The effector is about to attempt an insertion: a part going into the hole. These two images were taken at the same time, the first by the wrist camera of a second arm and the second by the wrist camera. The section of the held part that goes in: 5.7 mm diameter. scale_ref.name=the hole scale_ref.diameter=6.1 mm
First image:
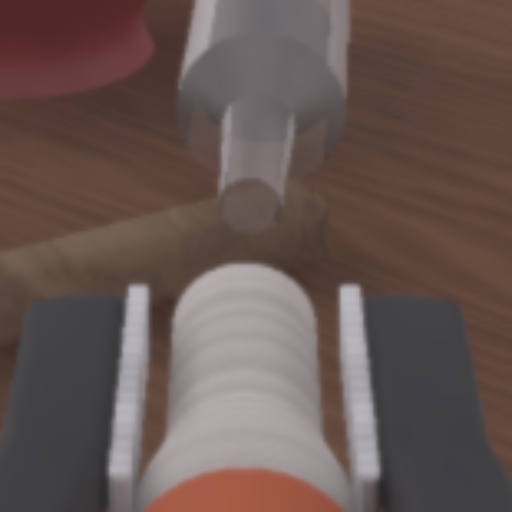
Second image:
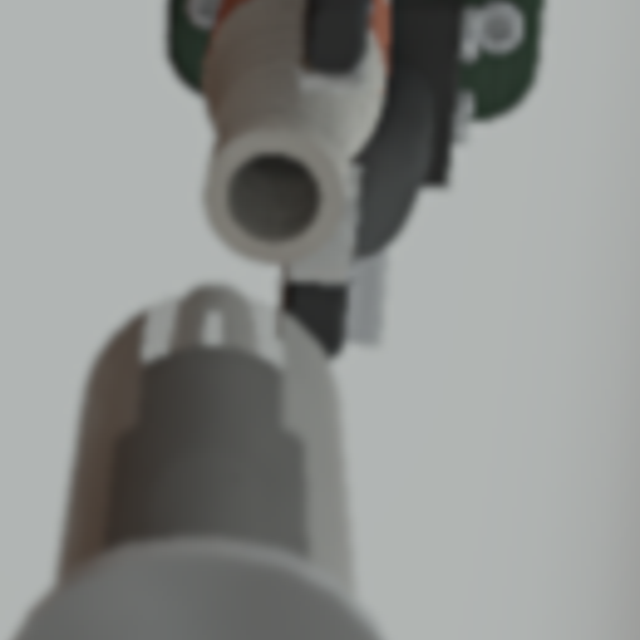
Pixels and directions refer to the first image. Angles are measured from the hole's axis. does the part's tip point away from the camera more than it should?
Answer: yes

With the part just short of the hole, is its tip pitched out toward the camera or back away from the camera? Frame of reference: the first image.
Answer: Back away from the camera

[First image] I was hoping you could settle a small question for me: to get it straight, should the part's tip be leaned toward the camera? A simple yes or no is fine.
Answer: Yes

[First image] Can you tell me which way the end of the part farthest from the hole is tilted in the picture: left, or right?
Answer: Right

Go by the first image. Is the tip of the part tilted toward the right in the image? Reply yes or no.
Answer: no

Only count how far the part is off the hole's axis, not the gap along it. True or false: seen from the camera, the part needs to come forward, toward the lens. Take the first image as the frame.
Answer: True
